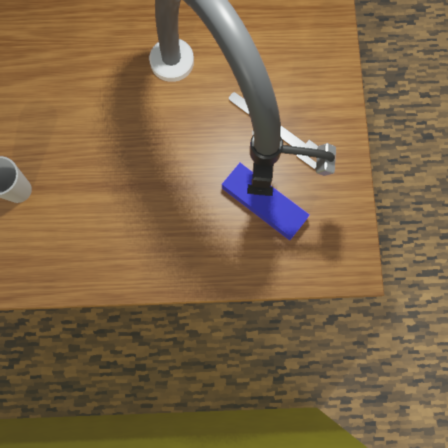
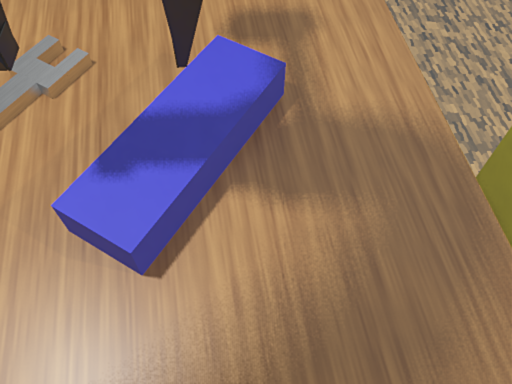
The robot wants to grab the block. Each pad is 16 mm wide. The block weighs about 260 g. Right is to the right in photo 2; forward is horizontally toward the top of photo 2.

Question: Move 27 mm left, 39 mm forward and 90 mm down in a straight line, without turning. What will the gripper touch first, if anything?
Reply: The block
